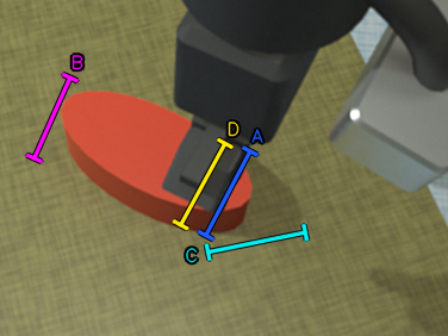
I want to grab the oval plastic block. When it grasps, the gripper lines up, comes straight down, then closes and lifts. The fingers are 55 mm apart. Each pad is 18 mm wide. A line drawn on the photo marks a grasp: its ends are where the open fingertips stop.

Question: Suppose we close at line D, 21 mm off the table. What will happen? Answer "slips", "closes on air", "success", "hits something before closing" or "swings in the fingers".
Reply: success
